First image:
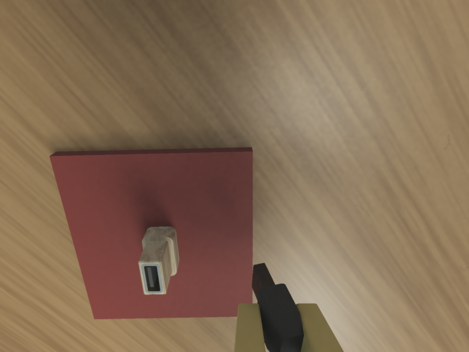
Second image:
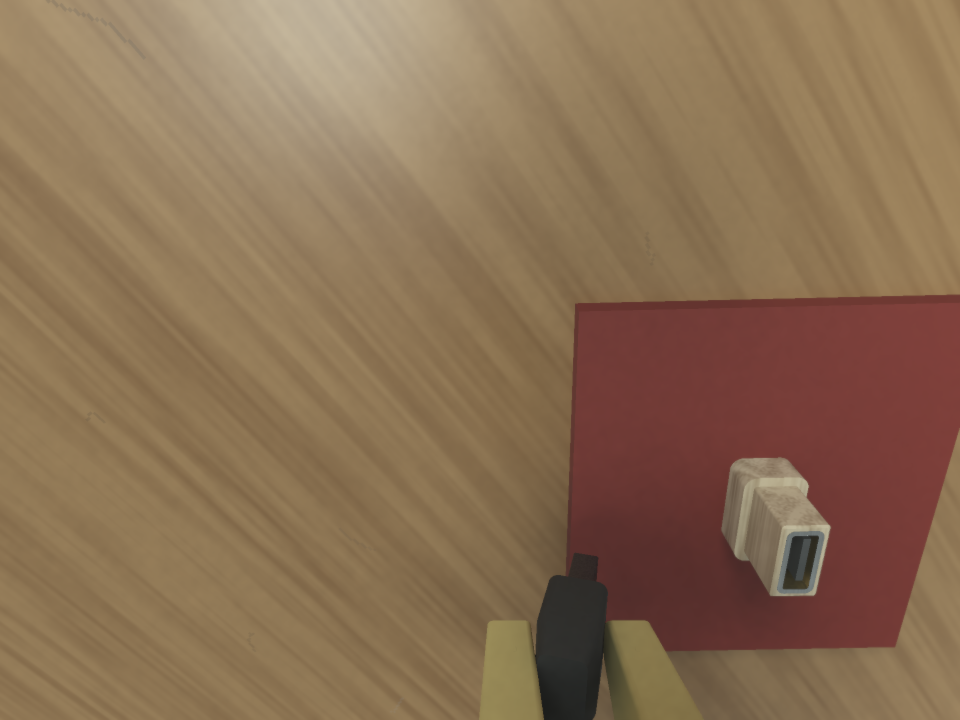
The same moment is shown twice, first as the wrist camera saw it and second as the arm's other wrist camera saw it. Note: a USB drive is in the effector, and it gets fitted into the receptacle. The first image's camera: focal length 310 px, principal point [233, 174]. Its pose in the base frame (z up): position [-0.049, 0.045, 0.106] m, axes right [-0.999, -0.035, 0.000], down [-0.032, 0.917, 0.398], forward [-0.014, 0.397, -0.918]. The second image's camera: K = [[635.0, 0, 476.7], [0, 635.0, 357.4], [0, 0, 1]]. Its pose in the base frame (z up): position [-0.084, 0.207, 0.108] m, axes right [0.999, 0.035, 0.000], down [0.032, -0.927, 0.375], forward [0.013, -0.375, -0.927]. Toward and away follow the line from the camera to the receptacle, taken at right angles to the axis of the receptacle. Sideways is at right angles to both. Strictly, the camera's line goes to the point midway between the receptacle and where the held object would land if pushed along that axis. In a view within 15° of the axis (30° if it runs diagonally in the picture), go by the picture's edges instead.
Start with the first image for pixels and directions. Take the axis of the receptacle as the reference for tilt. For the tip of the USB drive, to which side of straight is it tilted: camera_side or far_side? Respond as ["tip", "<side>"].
["tip", "camera_side"]
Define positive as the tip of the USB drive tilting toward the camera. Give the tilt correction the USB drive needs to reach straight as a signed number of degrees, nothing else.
-6
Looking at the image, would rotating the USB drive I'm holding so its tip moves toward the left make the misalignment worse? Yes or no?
Yes
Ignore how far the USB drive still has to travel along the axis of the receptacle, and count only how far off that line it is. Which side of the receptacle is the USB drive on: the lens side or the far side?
the lens side
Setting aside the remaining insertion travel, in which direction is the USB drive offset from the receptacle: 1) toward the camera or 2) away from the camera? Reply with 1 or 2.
1
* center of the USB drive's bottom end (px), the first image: [257, 274]
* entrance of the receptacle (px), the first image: [152, 278]
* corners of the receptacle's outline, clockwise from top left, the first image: [143, 265], [156, 265], [160, 291], [148, 291]
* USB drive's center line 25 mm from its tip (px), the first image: [285, 336]
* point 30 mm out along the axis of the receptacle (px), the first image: [128, 350]
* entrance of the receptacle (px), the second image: [800, 562]
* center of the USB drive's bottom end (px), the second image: [584, 582]
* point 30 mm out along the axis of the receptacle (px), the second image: [899, 704]
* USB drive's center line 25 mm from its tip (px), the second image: [564, 676]
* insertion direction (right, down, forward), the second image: [0.00, -0.37, 0.93]
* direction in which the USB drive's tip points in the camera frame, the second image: [0.27, -0.23, 0.93]
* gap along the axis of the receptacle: 1.5 mm
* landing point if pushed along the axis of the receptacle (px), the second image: [583, 577]
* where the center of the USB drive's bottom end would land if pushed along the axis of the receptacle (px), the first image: [257, 271]
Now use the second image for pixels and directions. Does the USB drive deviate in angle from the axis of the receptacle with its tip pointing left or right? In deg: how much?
right, 11°
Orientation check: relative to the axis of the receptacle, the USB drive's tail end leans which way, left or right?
left
